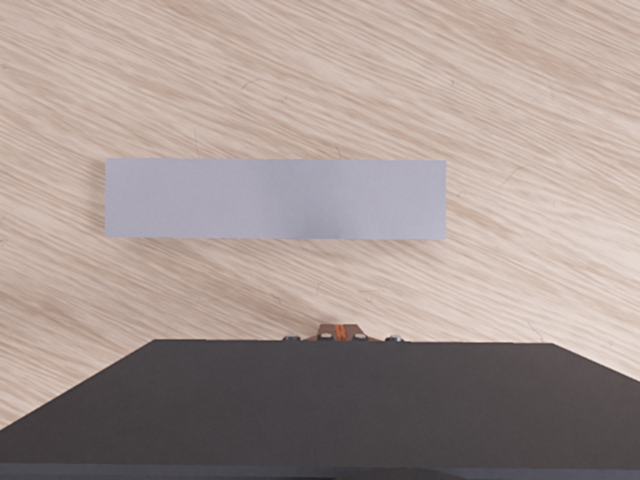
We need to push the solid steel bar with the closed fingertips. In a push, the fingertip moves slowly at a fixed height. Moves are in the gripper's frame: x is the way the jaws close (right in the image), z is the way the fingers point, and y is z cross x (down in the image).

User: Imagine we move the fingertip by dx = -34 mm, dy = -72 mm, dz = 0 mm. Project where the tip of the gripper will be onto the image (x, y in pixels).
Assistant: [274, 197]

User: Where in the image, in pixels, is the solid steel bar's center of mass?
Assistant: [277, 200]

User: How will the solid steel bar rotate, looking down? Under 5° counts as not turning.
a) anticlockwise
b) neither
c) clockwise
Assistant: b
